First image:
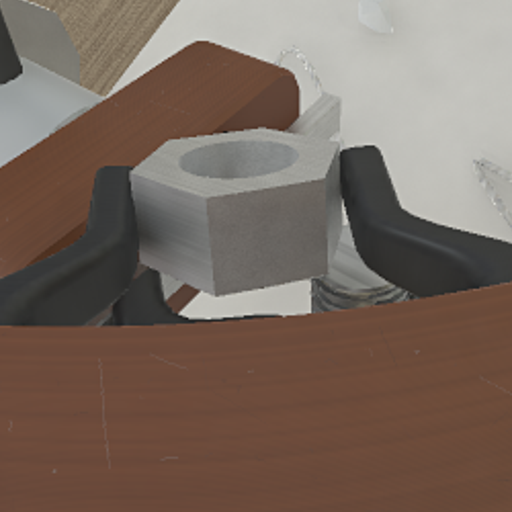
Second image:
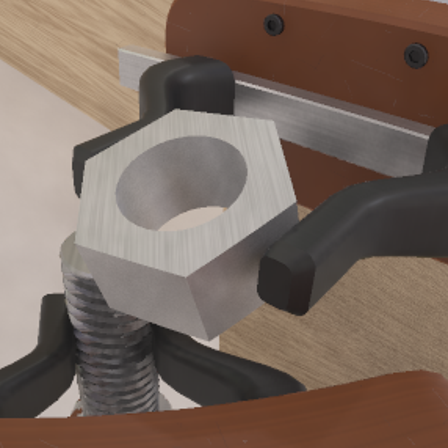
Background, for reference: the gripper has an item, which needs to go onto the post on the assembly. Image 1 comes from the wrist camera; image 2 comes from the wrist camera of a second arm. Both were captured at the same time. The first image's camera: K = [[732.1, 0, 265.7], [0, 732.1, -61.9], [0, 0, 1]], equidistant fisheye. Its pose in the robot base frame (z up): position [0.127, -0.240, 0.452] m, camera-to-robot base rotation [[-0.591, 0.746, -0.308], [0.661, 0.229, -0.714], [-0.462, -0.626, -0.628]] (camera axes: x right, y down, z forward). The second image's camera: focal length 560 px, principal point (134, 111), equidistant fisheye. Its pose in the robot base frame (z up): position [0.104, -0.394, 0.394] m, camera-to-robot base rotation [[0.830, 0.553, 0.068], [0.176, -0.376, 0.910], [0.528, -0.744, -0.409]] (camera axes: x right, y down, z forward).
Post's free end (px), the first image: (362, 254)
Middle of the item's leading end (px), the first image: (245, 248)
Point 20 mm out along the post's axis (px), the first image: (365, 172)
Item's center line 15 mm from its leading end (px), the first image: (239, 169)
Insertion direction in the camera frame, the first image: [0.05, 0.94, 0.34]
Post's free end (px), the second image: (107, 246)
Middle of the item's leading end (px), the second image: (202, 250)
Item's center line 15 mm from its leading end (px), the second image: (183, 189)
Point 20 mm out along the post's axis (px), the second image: (100, 157)
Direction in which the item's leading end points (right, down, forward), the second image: [0.28, 0.79, 0.55]
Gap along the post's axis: 8.2 mm
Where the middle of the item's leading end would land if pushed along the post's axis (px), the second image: (201, 286)
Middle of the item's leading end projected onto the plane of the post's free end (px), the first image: (248, 279)
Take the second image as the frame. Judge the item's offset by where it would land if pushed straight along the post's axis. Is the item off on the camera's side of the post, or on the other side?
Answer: the camera's side
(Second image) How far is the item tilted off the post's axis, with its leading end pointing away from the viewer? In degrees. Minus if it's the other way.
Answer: 12.7
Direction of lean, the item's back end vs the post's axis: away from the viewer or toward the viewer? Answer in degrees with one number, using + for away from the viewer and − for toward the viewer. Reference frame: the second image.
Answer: -12.7
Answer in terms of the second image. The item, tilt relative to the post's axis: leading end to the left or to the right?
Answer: Right
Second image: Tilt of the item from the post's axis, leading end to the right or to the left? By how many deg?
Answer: Right, 13.9 deg
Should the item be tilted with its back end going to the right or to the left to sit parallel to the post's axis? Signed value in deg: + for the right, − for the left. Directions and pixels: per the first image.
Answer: 1.3
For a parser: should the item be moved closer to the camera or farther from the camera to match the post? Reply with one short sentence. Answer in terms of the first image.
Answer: It should be moved farther from the camera.
